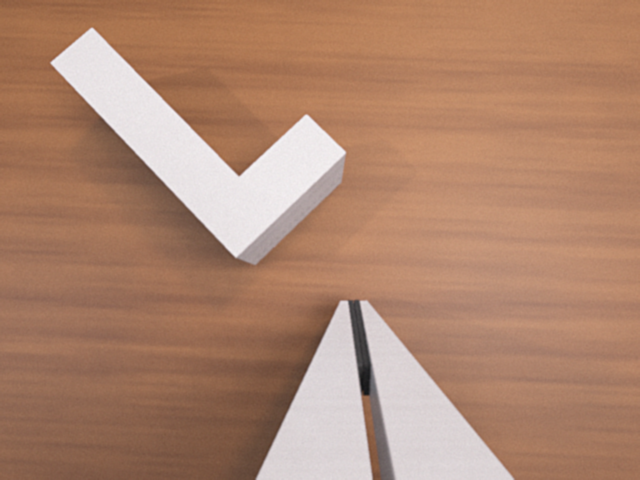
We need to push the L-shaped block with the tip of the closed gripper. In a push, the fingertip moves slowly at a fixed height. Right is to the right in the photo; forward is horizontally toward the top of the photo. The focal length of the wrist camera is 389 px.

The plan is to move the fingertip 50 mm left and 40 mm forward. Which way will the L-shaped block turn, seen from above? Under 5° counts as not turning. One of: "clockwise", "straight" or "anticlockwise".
clockwise

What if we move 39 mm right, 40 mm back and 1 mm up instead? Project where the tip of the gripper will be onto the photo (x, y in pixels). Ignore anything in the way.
(471, 434)
